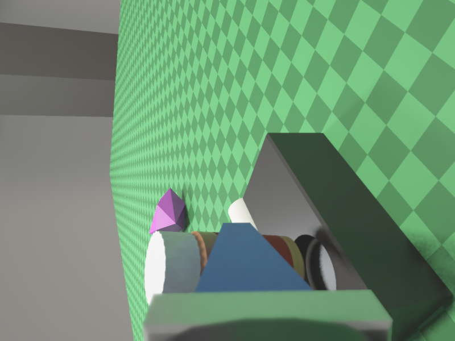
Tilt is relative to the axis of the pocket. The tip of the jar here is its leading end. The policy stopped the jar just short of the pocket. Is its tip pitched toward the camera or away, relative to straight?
Its tip is pitched away from the camera.

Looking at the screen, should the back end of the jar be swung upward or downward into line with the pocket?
downward

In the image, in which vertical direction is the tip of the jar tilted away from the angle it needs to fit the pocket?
Down

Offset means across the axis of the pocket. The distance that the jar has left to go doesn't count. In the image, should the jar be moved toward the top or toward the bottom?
Bottom

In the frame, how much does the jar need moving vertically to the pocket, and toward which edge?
3.2 mm, toward the bottom edge
